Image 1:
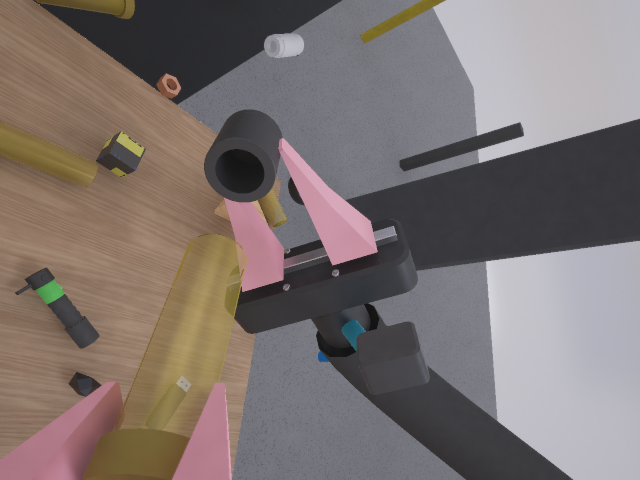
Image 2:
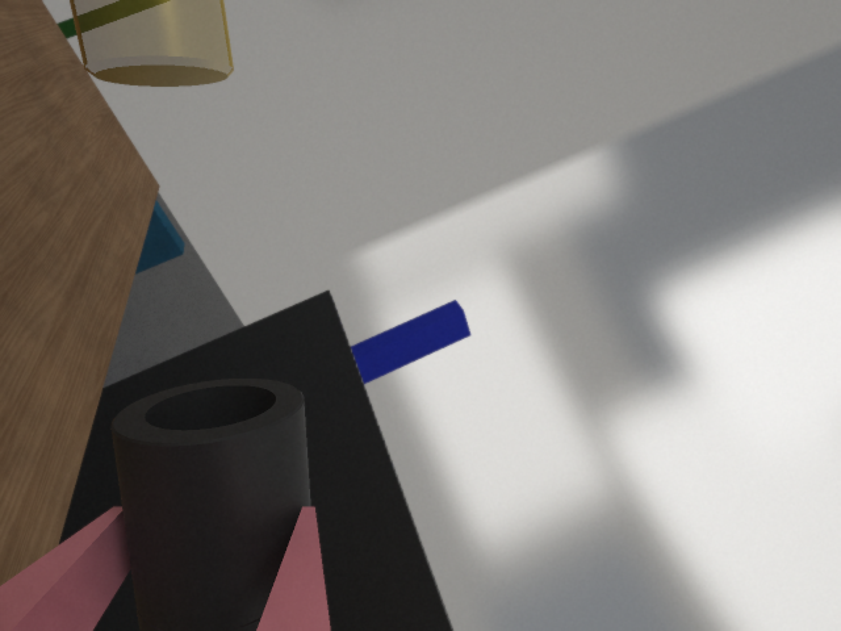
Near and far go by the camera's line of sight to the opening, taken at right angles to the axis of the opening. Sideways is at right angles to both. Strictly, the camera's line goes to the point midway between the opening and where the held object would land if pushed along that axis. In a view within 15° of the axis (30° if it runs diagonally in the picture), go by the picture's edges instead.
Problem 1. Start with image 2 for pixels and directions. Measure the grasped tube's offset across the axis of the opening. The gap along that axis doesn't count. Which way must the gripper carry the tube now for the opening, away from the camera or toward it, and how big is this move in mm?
Away from the camera, 4.2 mm.
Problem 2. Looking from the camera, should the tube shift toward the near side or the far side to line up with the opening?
Far side
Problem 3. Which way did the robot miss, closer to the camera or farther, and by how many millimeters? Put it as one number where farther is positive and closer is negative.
-4.2 mm
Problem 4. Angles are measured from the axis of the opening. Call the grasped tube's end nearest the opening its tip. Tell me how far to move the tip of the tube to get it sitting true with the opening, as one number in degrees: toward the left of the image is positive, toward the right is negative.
4°
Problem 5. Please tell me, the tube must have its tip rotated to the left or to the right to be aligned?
To the left.
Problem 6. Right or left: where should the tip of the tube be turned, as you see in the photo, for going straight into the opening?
left
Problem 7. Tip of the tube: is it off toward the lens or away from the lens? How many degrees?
Away from the lens, 3°
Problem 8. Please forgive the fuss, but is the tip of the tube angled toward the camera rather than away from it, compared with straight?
No
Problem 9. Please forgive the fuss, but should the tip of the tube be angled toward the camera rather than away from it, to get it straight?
Yes
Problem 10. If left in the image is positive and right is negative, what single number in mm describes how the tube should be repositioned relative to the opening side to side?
-2.5 mm
